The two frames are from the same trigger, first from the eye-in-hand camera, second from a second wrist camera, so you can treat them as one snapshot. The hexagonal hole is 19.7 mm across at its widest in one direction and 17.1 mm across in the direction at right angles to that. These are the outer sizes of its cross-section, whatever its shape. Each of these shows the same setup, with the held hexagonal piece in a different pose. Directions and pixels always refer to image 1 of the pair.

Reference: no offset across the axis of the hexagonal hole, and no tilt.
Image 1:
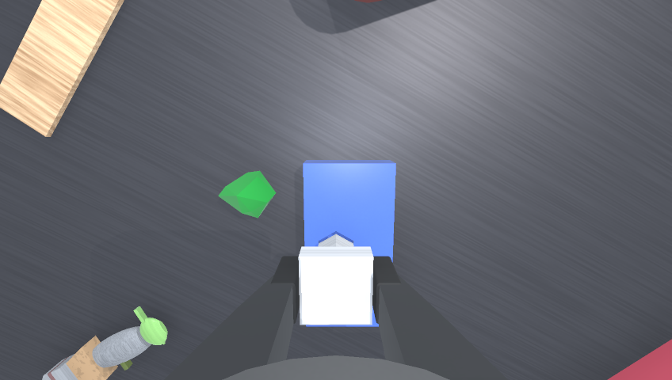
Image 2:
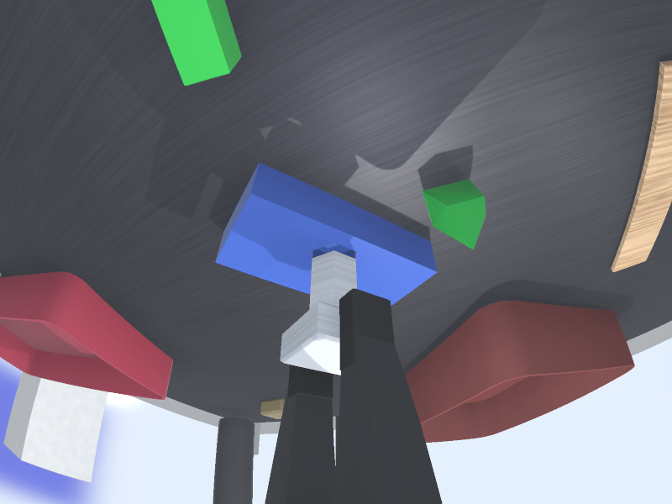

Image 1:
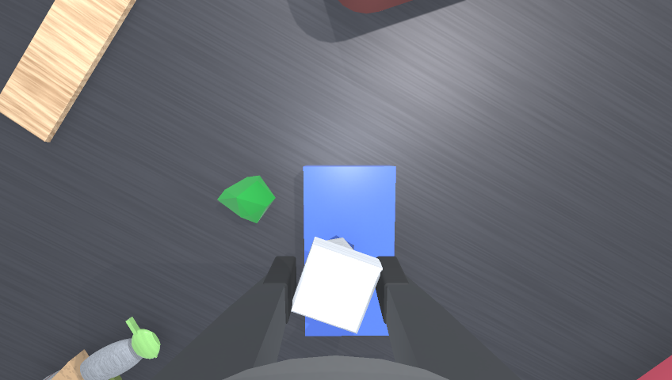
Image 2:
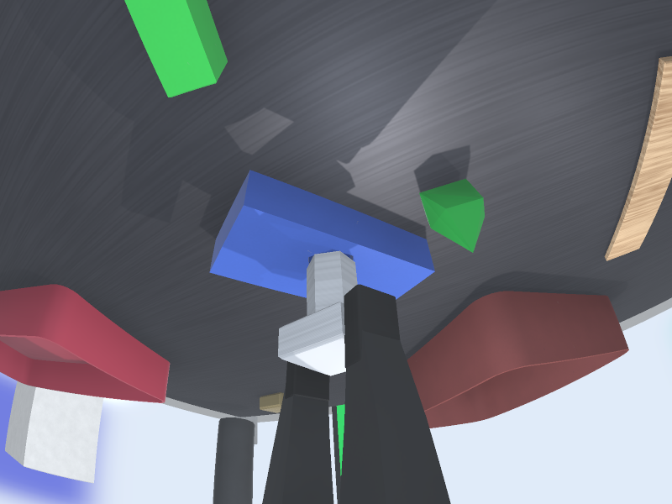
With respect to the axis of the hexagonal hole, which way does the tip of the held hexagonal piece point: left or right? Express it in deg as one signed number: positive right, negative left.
1.2
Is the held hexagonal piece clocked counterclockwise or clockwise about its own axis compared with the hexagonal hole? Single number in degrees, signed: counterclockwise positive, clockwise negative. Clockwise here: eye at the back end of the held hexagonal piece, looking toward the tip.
-19.8
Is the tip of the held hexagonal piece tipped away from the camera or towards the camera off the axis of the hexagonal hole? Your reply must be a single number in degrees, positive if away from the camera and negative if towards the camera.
-1.1
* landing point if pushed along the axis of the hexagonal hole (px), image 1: [336, 255]
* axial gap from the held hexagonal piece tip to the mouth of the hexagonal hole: 0.6 mm

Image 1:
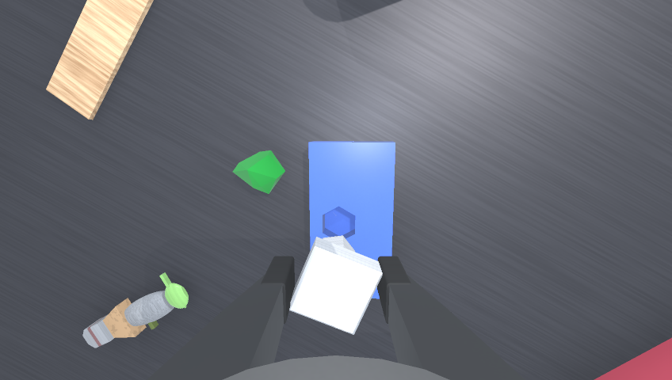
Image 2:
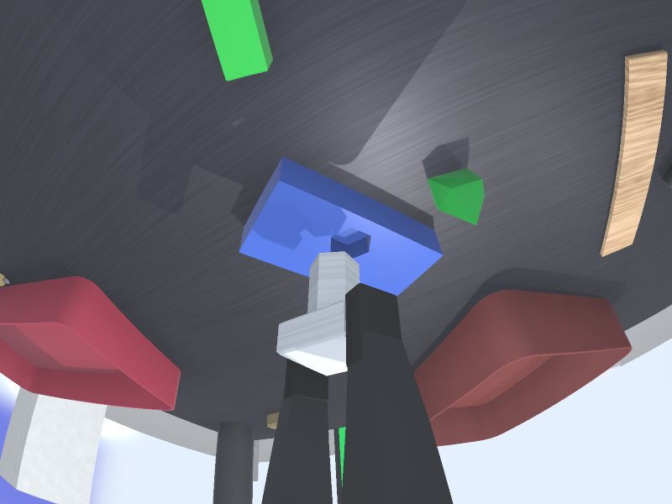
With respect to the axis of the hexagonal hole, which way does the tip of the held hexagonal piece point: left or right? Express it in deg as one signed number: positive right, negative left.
-5.0
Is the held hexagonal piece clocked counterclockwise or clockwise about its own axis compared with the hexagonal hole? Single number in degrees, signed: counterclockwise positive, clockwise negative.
-22.8
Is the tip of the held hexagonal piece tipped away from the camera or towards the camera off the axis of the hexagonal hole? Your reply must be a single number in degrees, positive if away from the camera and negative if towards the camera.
1.3
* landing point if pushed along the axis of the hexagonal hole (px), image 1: [338, 241]
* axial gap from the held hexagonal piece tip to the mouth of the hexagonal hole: 16.6 mm
